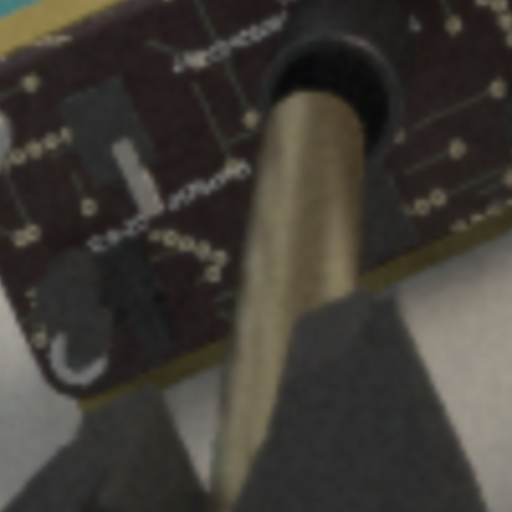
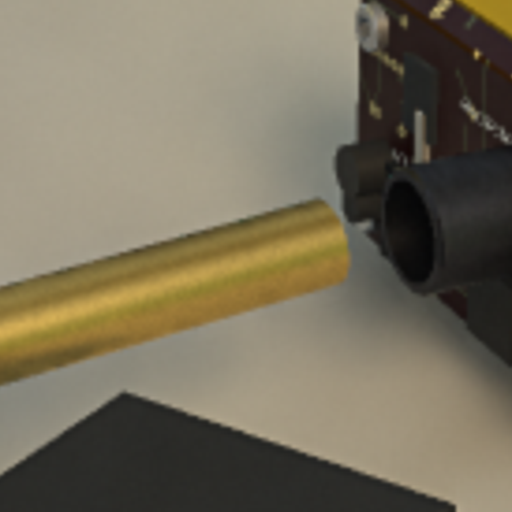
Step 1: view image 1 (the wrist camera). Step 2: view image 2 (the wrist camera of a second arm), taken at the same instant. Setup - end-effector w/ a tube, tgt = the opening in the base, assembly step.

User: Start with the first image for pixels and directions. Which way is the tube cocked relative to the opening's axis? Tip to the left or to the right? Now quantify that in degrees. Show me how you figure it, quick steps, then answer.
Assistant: Tip at (311, 143)
30 mm back along its center line: (297, 290)
If it were straight, that would be at (268, 293)
The difference has a component of 27.8 px to the right
At about 12.15 px/mm, that's 27.8 / 12.15 = 2.3 mm
Its rear end leans asin(2.3 / 30) = 4° that way, so its tip points to the left
So: left, 4°
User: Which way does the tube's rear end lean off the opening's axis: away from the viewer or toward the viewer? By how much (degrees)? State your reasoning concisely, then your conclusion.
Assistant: If it were straight, the tube would be seen about 23° from end-on
It's seen about 22° from end-on
Its rear end leans 23 - 22 = 1° toward the viewer, so its tip points away from the viewer
So: toward, 1°
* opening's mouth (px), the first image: (329, 108)
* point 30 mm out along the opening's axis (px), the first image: (291, 244)
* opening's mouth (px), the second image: (409, 231)
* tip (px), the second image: (325, 242)
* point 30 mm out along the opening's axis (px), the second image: (164, 285)
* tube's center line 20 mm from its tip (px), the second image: (165, 288)
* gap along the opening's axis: 10.5 mm
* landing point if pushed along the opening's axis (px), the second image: (408, 224)
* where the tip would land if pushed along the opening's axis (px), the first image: (324, 101)
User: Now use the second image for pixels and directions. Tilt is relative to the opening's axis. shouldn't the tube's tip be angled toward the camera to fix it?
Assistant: yes
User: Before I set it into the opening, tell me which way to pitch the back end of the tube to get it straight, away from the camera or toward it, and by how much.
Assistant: Away from the camera by 3°
